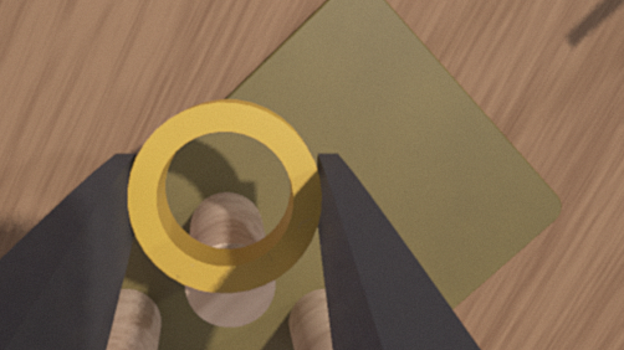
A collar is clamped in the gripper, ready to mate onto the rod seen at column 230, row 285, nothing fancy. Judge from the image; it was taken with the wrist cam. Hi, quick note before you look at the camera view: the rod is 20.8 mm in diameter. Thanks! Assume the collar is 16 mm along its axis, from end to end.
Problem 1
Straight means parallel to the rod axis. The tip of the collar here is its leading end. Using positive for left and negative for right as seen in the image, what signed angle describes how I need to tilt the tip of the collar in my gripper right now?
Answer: 3°
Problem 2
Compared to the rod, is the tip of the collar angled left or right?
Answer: Right.
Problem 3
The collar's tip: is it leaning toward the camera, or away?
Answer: away
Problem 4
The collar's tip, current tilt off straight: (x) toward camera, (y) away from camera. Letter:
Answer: y
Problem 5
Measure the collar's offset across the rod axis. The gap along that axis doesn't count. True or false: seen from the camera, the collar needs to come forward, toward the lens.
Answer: False
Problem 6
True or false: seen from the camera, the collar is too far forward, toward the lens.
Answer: True
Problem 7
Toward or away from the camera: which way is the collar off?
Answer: Toward the camera
